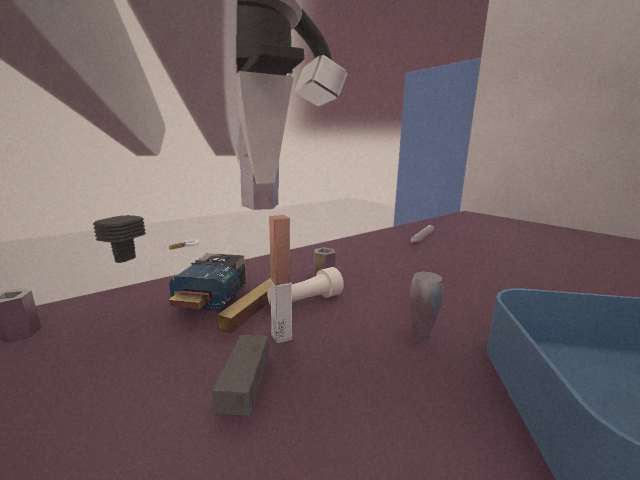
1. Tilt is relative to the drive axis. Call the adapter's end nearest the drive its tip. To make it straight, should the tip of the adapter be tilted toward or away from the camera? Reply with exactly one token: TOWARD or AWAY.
TOWARD

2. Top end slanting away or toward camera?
toward

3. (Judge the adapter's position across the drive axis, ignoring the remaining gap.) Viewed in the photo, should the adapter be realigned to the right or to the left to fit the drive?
Right

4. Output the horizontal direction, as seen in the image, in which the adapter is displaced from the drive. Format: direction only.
left
